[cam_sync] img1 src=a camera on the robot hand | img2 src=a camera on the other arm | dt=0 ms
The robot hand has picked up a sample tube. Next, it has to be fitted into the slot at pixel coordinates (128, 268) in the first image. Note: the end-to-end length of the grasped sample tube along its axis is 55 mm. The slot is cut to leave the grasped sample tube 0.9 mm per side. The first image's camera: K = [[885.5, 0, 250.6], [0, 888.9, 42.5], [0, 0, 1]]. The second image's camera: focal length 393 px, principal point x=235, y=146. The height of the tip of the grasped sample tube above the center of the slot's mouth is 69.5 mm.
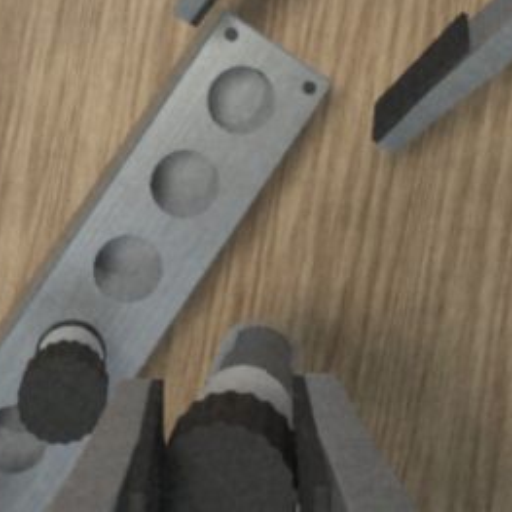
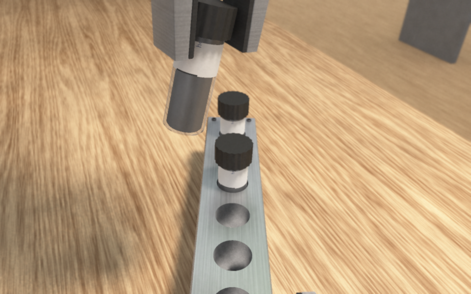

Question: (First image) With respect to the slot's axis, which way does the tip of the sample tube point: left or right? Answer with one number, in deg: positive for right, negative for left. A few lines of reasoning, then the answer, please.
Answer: Tip at x=260, y=358
50 mm back along its center line: x=228, y=478
If it were straight, that would be at x=303, y=481
The difference has a component of 73.2 px left
At about 6.11 px/mm, that's 73.2 / 6.11 = 12.0 mm
Its back end leans asin(12.0 / 50) = 14° that way, so its tip points right
Answer: 14

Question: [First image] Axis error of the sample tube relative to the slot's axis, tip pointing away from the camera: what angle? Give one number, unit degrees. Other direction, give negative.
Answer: 3

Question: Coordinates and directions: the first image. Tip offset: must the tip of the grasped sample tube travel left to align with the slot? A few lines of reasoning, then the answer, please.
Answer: Tip at x=260, y=358, slot at x=128, y=268
Gap along the axis ≈ 69.5 mm
Pushed straight in, it lands at x=228, y=263
Its miss has a component of 100.0 px right
Scale that way ≈ 3.41 px/mm
Offset = 100.0 / 3.41 = 29.3 mm
Answer: Yes

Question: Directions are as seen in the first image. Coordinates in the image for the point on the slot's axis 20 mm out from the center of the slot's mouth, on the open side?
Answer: x=127, y=291

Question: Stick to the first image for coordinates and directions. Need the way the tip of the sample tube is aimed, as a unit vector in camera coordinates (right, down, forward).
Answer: [0.12, -0.04, 0.99]

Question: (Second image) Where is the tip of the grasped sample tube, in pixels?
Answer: x=183, y=126

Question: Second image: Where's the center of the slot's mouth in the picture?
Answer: x=232, y=214

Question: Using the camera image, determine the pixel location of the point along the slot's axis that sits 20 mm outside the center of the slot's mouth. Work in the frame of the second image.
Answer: x=233, y=188

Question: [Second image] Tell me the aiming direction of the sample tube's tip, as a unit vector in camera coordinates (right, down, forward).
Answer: [-0.24, 0.87, 0.43]

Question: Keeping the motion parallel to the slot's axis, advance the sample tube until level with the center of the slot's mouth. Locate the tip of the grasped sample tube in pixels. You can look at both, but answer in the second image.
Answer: x=188, y=235
